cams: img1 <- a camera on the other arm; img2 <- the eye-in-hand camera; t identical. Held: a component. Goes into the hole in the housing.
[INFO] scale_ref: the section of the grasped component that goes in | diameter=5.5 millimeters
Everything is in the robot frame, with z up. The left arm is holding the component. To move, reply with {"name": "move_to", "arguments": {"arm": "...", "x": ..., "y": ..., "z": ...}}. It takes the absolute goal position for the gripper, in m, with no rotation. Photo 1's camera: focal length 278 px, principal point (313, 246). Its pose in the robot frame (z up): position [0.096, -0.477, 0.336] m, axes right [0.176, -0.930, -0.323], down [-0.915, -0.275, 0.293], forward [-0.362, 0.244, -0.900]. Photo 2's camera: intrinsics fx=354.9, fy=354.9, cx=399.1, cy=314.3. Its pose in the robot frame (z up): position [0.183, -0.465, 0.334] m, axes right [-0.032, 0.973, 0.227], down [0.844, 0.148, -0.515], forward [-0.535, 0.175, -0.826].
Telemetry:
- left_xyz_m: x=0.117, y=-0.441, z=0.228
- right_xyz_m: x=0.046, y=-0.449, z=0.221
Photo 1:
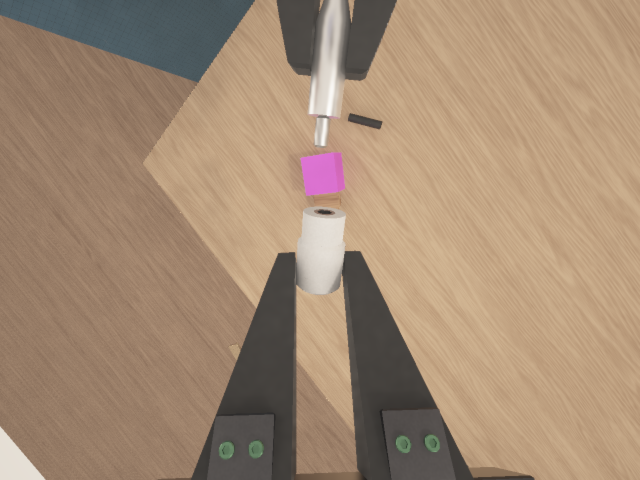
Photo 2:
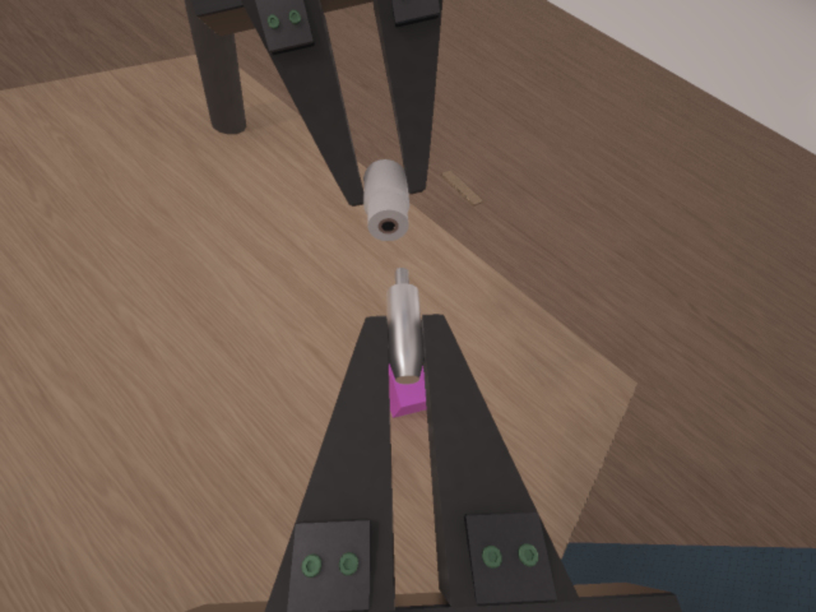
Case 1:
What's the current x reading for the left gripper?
0.117 m
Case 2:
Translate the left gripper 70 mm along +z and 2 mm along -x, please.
{"name": "move_to", "arguments": {"arm": "left", "x": 0.115, "y": -0.441, "z": 0.298}}
